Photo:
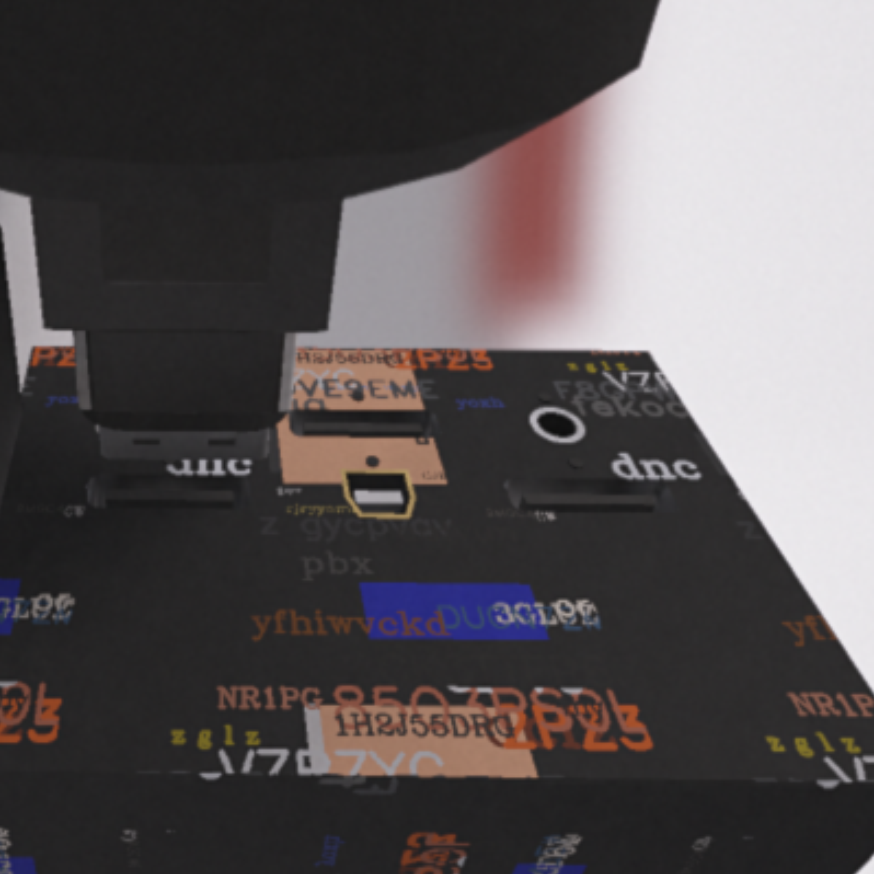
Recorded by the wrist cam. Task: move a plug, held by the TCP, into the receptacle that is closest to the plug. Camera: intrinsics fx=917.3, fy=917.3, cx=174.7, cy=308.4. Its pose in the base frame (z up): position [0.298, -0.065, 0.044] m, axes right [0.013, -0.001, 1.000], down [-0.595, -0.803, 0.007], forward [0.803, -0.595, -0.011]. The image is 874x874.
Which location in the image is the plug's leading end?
(184, 445)
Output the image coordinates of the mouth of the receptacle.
(169, 491)
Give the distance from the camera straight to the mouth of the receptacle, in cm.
13.0 cm
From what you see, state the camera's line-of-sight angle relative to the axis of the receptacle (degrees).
43 degrees
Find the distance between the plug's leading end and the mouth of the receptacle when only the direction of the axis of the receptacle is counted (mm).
8.4 mm
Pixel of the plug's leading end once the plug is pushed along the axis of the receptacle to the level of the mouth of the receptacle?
(184, 489)
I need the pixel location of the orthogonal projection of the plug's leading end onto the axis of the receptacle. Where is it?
(169, 447)
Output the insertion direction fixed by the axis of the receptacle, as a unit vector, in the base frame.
[-0.02, -1.00, 0.00]
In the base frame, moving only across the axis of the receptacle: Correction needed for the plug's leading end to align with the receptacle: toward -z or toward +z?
-z
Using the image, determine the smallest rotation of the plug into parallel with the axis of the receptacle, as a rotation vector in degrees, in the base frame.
[0, 0, 0]
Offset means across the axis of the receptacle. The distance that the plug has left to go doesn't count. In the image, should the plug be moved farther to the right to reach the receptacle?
No
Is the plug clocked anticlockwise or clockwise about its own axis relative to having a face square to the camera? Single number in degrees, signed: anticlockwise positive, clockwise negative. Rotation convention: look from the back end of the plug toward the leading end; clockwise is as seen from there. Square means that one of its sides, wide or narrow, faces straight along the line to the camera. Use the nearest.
0
